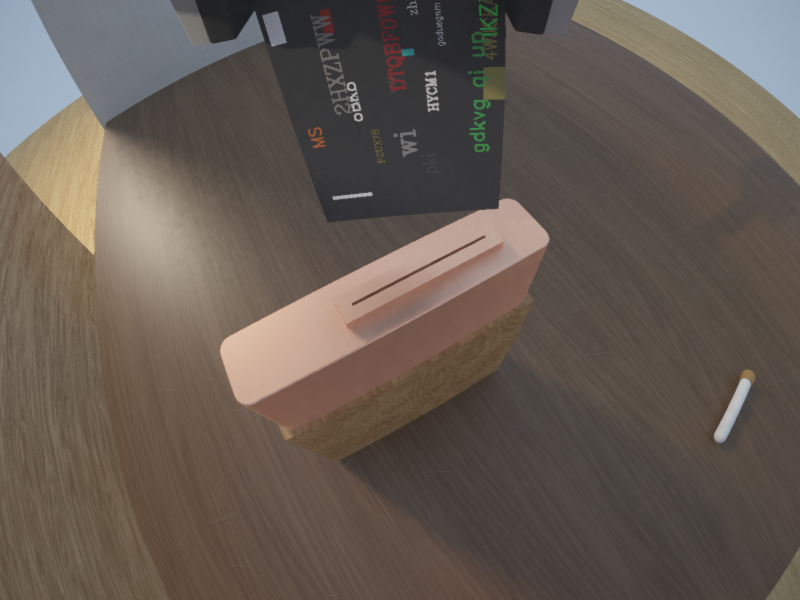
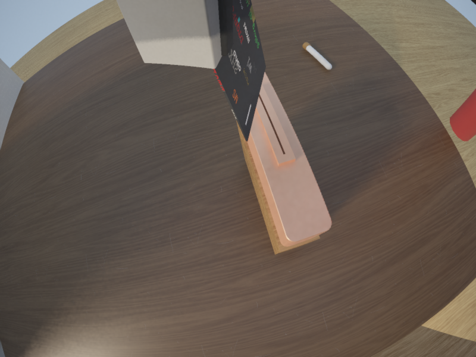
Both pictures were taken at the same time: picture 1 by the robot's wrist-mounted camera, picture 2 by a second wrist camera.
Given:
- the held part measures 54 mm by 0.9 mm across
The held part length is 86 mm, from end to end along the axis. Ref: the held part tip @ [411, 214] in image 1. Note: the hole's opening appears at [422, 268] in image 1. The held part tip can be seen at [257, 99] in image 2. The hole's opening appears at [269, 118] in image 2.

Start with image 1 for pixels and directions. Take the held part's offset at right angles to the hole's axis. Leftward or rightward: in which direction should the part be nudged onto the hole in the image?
Rightward
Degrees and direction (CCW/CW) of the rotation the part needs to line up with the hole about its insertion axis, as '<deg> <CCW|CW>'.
29.7 CCW
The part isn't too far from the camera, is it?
Yes, it is.
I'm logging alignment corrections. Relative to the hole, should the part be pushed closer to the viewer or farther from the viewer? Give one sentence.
It should be pushed closer to the viewer.
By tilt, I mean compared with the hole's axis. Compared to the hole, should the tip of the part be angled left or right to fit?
Left.
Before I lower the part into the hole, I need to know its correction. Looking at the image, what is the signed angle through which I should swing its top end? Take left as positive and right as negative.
-3.7°
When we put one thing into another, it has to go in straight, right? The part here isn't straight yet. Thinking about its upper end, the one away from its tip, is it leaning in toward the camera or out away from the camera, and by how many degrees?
Out away from the camera, 5.9 degrees.
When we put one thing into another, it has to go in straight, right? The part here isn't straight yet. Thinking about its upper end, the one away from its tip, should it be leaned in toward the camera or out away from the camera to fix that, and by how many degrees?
In toward the camera, 5.9 degrees.
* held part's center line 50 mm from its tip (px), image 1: [388, 60]
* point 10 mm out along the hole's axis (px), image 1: [421, 251]
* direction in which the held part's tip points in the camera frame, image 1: [0.13, 0.58, 0.80]
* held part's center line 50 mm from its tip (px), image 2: [236, 29]
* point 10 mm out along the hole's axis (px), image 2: [269, 109]
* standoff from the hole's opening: 21.0 mm
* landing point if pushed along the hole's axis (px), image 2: [258, 120]
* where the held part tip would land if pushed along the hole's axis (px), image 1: [413, 253]
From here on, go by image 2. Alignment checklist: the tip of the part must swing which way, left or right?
left
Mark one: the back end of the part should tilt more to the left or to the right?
right
